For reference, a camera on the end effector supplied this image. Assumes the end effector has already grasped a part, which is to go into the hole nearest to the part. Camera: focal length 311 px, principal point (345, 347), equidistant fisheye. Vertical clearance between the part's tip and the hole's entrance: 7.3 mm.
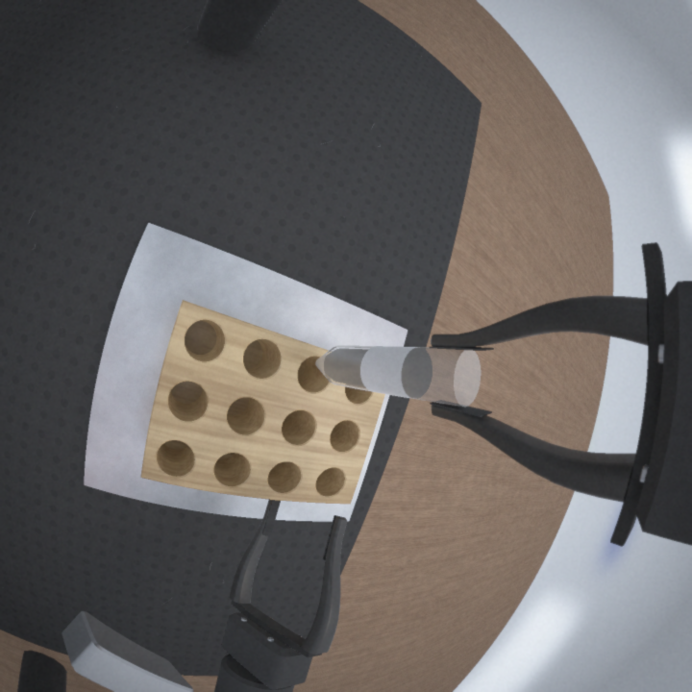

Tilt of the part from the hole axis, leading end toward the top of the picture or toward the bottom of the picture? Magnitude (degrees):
5.1° down

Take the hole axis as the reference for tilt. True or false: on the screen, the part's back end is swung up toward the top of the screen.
True

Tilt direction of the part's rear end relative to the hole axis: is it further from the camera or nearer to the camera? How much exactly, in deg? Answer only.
8.3° further

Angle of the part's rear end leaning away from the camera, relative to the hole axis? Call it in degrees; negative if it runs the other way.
+8.3

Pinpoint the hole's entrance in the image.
(315, 374)

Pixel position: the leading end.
(319, 363)

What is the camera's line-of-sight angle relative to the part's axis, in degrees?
34.8

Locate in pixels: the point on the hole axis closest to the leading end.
(319, 376)

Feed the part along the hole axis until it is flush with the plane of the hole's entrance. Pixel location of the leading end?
(315, 362)

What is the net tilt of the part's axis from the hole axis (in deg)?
9.7
